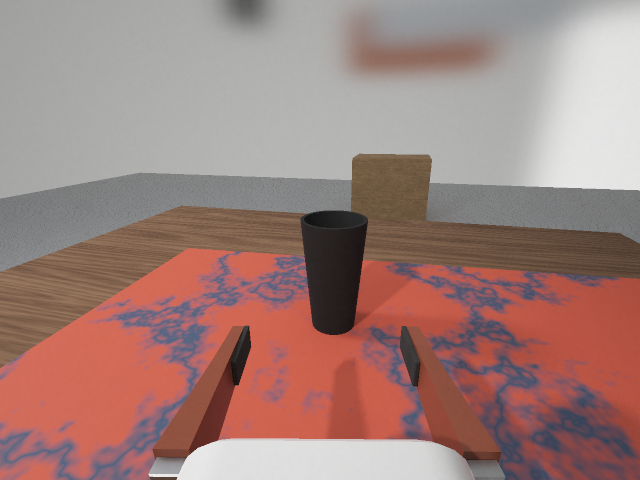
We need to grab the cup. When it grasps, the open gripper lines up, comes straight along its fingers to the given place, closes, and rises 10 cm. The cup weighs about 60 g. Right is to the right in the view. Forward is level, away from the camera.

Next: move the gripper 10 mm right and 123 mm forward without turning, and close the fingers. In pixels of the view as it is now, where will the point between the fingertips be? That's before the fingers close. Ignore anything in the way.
(334, 249)

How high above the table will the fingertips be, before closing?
90 mm

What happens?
It slips out as the fingers close.

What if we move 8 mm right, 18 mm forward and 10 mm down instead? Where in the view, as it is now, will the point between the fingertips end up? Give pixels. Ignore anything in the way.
(338, 330)

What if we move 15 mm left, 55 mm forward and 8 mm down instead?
(302, 296)

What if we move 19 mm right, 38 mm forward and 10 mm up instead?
(354, 284)

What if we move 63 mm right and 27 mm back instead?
(467, 373)

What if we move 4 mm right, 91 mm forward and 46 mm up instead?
(328, 208)

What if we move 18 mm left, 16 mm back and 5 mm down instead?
(288, 366)

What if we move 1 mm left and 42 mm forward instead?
(322, 296)

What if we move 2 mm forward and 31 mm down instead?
(325, 379)
